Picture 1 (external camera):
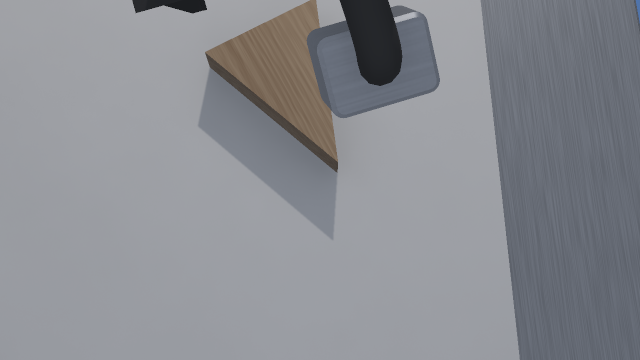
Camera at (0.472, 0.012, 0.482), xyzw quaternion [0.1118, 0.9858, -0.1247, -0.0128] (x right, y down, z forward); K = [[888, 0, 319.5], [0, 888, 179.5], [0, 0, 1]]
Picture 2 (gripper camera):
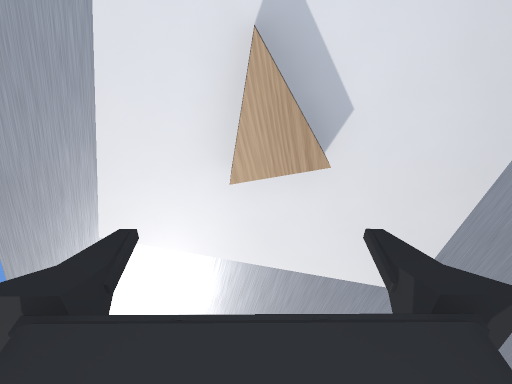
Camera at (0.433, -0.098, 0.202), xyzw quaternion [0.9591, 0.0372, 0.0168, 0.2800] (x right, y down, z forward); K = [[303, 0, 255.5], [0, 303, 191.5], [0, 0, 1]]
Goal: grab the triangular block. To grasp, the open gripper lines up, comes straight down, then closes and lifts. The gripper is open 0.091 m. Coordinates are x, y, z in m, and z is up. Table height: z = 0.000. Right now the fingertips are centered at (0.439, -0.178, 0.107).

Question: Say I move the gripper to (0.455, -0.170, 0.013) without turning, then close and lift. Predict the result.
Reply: It's held firmly, and lifts cleanly.

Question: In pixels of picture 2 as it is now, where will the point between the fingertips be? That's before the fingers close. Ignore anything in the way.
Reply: (277, 130)

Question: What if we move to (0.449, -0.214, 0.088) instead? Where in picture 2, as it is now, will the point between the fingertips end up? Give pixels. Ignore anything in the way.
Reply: (266, 262)

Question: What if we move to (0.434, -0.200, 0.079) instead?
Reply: (239, 229)
